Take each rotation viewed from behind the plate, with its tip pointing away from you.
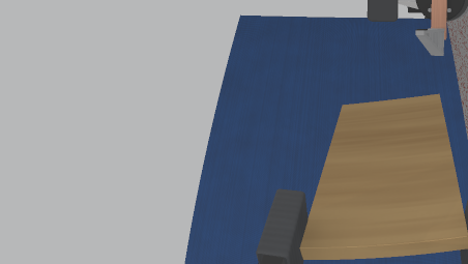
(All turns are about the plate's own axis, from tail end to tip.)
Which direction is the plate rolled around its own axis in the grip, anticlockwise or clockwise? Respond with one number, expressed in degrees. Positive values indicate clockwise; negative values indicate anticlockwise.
-10
